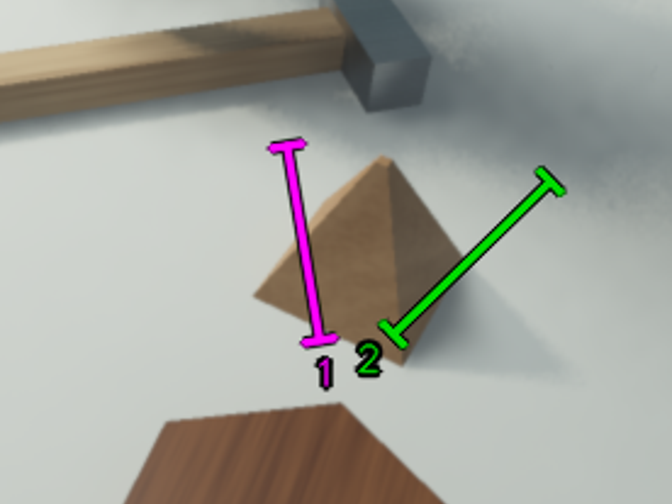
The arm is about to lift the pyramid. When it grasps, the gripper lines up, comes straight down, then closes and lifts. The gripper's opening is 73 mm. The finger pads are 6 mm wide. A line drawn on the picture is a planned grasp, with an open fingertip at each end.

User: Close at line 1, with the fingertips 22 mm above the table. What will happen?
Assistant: It slips out as the fingers close.
